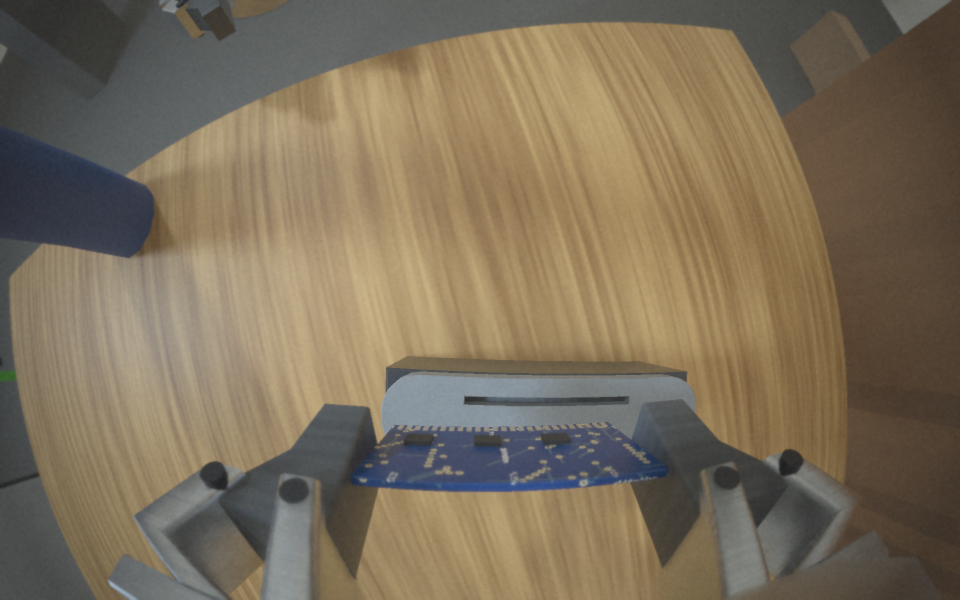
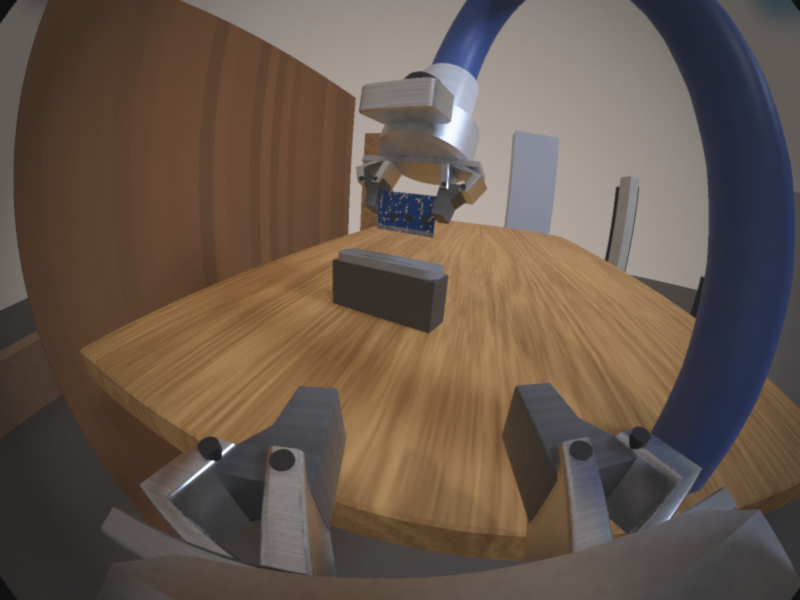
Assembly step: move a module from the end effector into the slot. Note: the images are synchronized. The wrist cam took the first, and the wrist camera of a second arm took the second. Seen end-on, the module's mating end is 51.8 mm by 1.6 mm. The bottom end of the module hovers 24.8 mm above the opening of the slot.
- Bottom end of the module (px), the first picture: [502, 429]
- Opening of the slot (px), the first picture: [551, 402]
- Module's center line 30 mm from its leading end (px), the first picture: [513, 480]
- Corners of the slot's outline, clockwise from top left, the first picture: [464, 396], [630, 396], [629, 404], [464, 404]
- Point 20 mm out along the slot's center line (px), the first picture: [567, 418]
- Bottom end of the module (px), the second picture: [404, 232]
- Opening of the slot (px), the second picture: [384, 259]
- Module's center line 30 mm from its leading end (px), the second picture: [407, 196]
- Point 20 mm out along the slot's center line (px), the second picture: [385, 236]
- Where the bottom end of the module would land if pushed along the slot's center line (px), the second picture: [402, 262]
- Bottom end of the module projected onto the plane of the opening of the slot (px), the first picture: [495, 406]
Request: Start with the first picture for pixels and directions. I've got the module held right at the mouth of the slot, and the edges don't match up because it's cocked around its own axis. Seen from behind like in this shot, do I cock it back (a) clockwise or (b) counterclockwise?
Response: a
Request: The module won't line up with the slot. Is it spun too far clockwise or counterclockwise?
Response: It's spun 2° too far counterclockwise.
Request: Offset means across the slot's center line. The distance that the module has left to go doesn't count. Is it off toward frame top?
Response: No
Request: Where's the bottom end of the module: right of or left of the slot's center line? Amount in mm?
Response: Left, 17.1 mm
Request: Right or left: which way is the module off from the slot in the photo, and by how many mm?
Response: Left, 17.1 mm
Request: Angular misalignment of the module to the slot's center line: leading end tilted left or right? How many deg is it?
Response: Right, 2 deg
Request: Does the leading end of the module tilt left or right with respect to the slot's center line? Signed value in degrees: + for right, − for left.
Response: +2
